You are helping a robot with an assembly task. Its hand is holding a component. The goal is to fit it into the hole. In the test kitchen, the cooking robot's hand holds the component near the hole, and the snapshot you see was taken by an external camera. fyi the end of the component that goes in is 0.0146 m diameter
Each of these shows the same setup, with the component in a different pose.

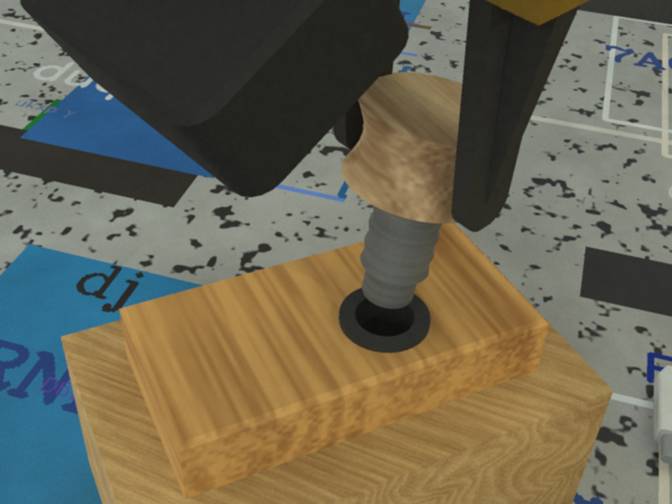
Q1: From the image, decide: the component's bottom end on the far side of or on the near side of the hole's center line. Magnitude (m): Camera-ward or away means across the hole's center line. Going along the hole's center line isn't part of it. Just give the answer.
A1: 0.0047 m to the far side
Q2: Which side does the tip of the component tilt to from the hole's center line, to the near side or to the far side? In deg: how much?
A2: 6 deg to the near side
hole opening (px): [384, 314]
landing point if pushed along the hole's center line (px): [385, 303]
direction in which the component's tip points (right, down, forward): [-0.18, 0.81, 0.56]

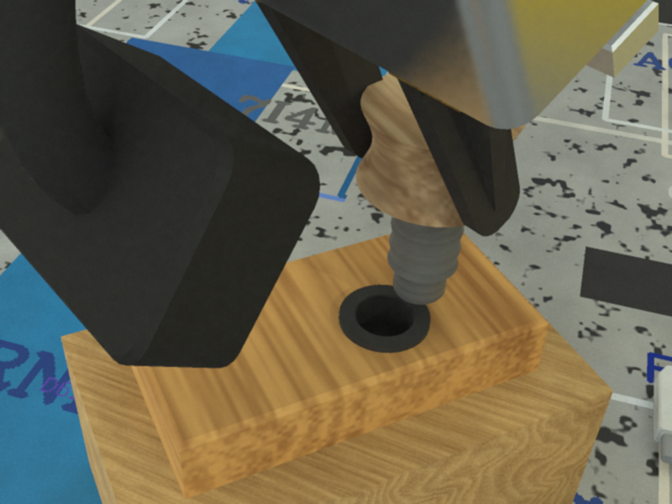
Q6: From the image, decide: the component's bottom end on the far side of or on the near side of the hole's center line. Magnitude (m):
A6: 0.0066 m to the far side
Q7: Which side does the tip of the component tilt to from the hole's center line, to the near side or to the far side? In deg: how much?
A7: 0 deg
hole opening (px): [384, 314]
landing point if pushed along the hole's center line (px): [416, 302]
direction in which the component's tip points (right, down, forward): [-0.04, 0.77, 0.63]

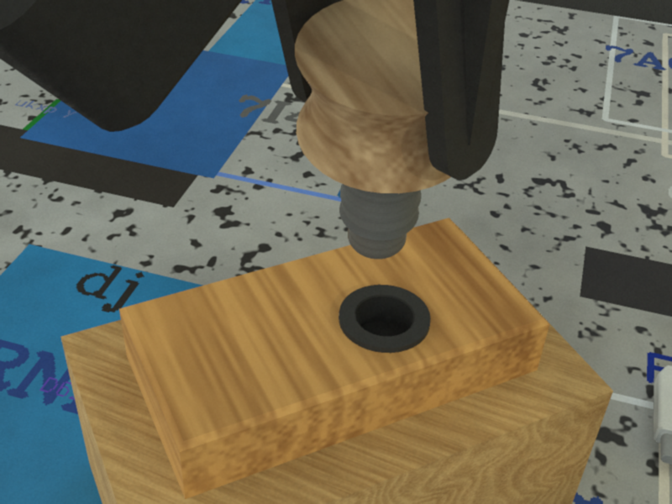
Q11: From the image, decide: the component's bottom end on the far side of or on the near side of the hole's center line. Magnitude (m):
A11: 0.0051 m to the near side
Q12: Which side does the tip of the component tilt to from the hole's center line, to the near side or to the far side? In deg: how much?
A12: 11 deg to the far side
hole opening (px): [384, 314]
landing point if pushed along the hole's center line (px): [368, 326]
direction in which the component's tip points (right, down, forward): [-0.02, 0.64, 0.77]

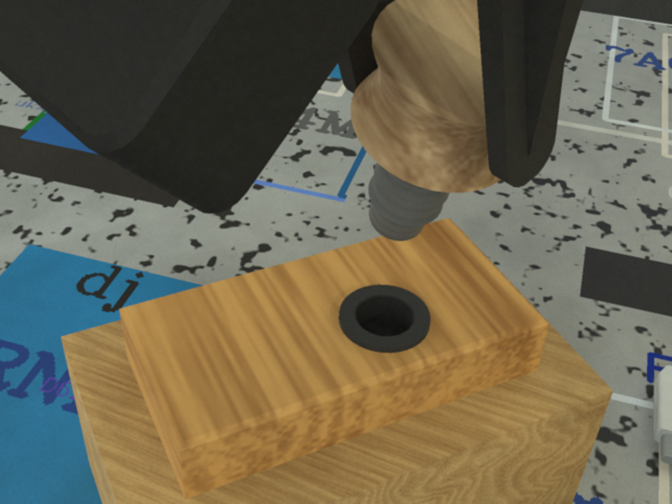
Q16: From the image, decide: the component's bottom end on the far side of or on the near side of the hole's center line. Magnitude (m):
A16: 0.0036 m to the far side
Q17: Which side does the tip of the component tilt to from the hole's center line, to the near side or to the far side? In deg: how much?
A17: 15 deg to the far side
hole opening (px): [384, 314]
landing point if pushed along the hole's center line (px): [386, 306]
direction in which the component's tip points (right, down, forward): [-0.19, 0.56, 0.81]

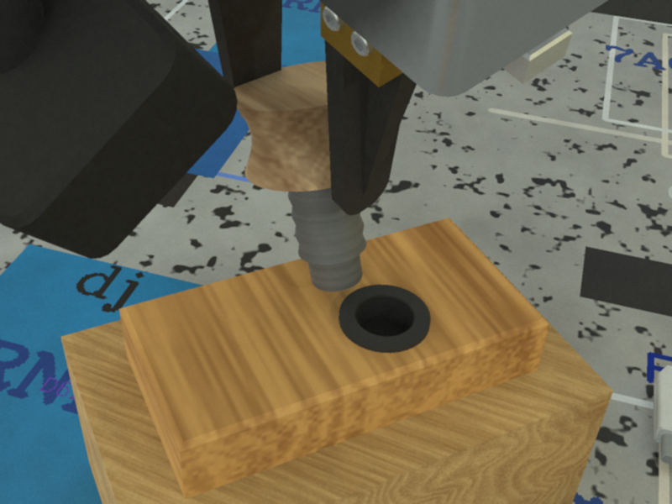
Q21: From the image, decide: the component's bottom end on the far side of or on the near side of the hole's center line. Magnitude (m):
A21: 0.0093 m to the far side
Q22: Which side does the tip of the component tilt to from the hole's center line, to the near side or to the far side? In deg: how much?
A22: 11 deg to the near side
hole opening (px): [384, 314]
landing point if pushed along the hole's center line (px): [336, 288]
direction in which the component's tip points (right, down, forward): [0.14, 0.88, 0.46]

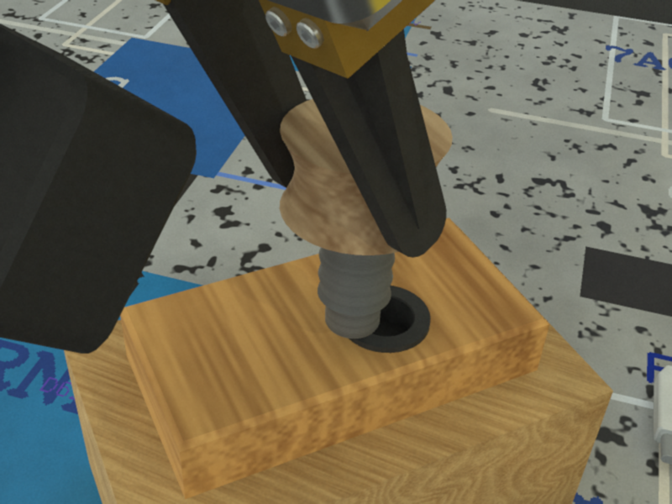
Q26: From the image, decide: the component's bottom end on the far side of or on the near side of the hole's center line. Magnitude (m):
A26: 0.0083 m to the near side
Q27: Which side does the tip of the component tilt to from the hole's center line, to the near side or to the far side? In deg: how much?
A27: 3 deg to the near side
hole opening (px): [384, 314]
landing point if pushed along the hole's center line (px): [351, 333]
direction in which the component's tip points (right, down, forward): [-0.05, 0.81, 0.59]
